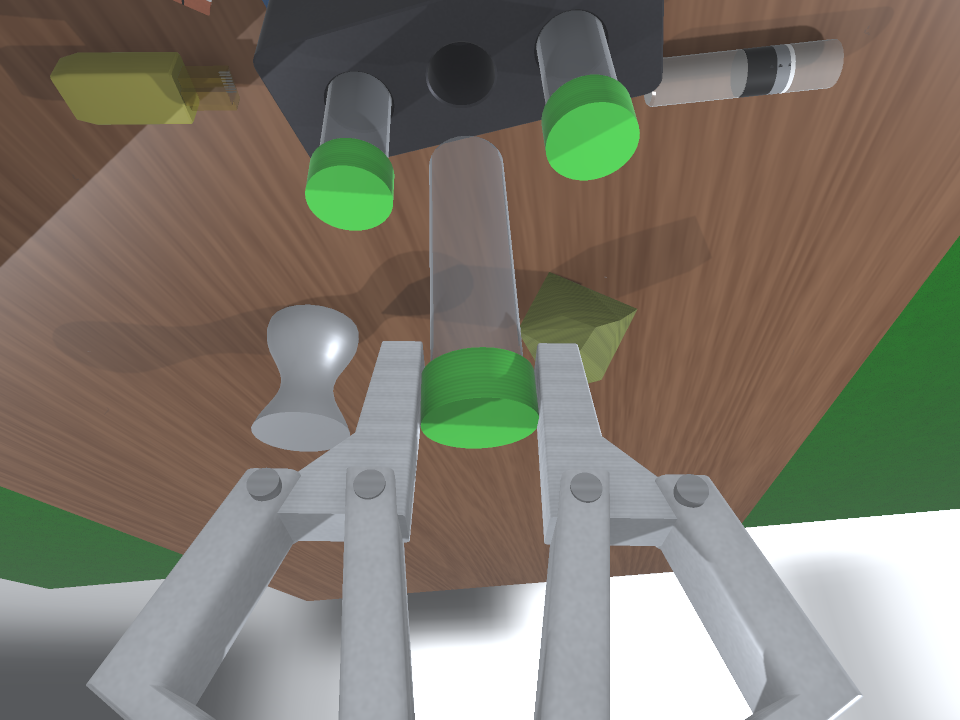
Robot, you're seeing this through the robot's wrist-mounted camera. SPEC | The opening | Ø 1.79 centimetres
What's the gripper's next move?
It's lined up and straight, so guide it straight in.
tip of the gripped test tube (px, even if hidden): (466, 164)
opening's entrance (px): (461, 76)
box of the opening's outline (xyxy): [427, 43, 495, 106]
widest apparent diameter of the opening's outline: 67 px
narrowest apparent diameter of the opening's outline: 63 px
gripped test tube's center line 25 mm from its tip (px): (470, 244)
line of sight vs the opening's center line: 33°
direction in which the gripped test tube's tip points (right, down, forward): [-0.05, -0.85, 0.52]
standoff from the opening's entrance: 34.5 mm
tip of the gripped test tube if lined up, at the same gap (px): (465, 165)
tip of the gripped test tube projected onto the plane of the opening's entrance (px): (462, 75)
